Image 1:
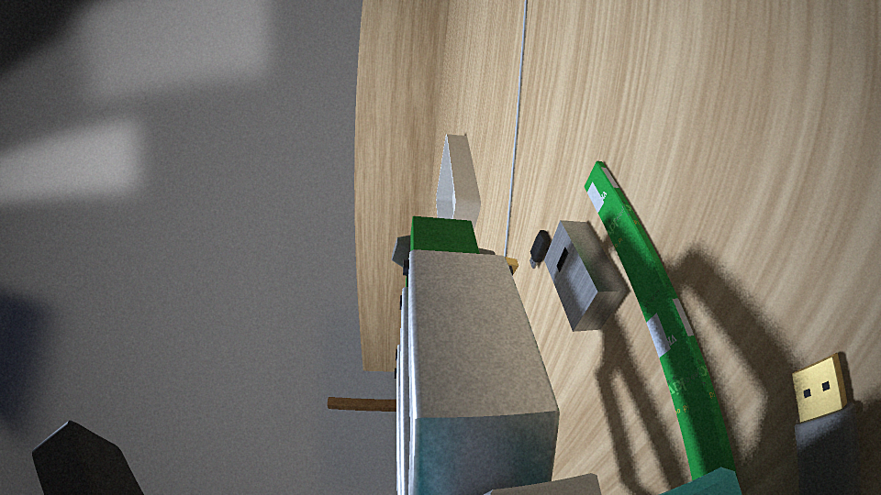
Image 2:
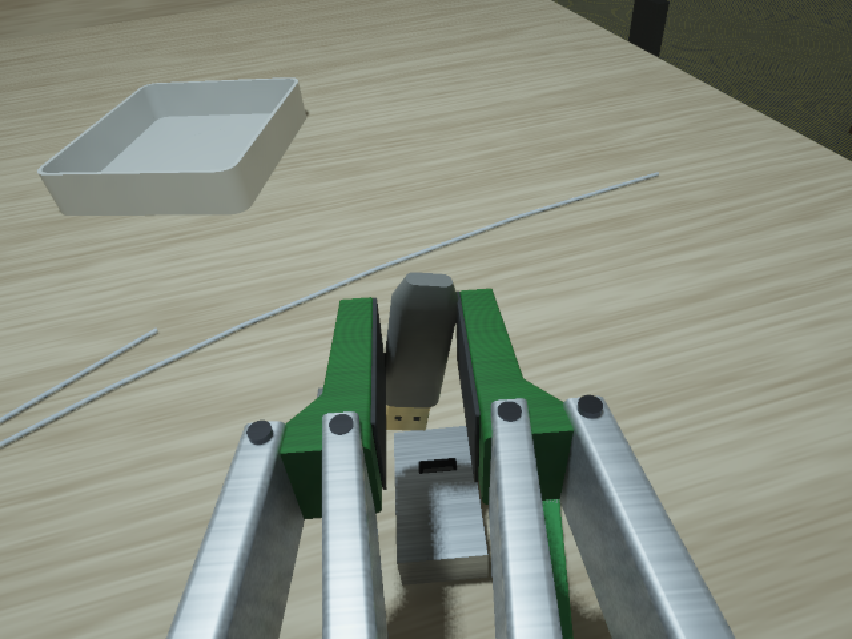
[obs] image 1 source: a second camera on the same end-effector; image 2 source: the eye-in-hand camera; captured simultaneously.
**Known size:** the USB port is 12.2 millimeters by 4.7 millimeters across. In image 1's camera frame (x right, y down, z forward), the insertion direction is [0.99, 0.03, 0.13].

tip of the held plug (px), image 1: (512, 271)
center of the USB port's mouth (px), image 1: (562, 259)
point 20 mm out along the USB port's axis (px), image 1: (522, 258)
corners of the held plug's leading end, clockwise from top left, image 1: (516, 258), (519, 265), (507, 284), (505, 277)
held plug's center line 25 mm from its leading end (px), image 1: (460, 261)
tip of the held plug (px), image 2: (405, 424)
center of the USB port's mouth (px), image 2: (437, 465)
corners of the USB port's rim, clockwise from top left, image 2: (418, 461), (455, 457), (457, 470), (419, 473)
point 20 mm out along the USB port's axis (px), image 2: (433, 427)
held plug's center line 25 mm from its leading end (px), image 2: (414, 365)
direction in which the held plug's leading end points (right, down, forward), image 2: [-0.13, 0.75, 0.65]
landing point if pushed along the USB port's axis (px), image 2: (412, 467)
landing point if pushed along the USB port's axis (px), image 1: (556, 272)

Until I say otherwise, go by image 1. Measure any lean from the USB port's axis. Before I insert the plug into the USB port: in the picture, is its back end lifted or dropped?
Lifted

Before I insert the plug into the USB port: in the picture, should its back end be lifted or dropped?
Dropped

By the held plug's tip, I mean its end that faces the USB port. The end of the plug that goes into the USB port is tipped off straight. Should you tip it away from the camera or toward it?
toward

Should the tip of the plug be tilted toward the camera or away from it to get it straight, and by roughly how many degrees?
Toward the camera, 8°

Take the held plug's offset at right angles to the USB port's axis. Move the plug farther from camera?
No
